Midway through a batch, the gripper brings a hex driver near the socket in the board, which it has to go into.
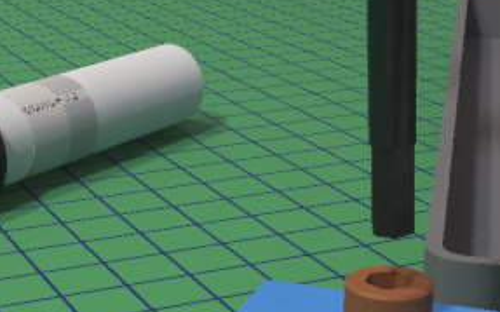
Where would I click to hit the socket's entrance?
[389, 280]

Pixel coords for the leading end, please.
[392, 232]

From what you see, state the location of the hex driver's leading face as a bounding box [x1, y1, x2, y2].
[371, 225, 413, 239]

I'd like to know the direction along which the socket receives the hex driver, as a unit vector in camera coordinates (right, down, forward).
[0.01, 0.90, 0.43]

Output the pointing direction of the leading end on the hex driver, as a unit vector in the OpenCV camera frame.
[0.07, 0.91, 0.41]

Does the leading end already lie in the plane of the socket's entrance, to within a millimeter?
No

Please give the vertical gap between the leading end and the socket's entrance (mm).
5.6 mm

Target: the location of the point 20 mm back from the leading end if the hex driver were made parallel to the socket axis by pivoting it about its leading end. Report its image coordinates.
[404, 48]

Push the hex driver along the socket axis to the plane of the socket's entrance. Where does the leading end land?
[389, 280]

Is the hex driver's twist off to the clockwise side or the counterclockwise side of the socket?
counterclockwise

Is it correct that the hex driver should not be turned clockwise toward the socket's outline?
No

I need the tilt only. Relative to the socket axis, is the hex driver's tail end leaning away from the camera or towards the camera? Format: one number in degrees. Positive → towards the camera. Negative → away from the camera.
-0.8

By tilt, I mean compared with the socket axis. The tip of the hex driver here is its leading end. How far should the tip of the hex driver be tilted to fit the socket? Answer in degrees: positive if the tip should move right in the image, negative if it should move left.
-3.7°

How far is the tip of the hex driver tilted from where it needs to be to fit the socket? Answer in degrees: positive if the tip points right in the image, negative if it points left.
+3.7°

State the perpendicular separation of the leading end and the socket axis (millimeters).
0.0 mm
